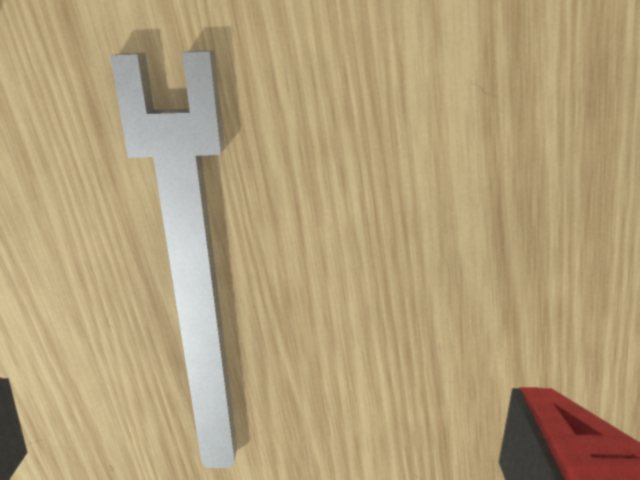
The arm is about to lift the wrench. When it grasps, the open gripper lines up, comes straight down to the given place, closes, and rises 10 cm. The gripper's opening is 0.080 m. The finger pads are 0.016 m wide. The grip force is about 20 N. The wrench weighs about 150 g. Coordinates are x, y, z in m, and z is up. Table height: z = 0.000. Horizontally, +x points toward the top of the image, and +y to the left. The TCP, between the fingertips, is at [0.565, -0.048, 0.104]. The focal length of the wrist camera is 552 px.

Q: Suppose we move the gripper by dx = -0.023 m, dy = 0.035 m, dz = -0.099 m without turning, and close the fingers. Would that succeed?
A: Yes.
